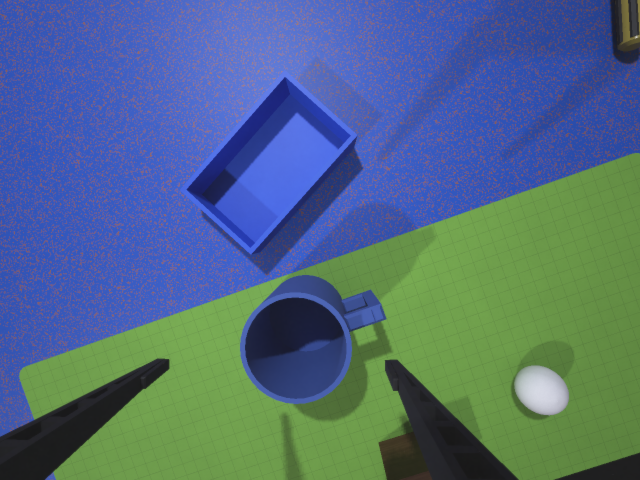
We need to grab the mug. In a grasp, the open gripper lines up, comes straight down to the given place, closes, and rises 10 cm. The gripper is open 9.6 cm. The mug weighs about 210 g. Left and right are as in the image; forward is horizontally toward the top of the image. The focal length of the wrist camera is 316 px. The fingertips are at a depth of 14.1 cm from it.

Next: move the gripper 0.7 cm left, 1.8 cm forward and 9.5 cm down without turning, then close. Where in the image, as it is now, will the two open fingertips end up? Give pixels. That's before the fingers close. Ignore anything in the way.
(225, 287) and (353, 287)

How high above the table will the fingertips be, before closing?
7.0 cm

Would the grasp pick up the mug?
No
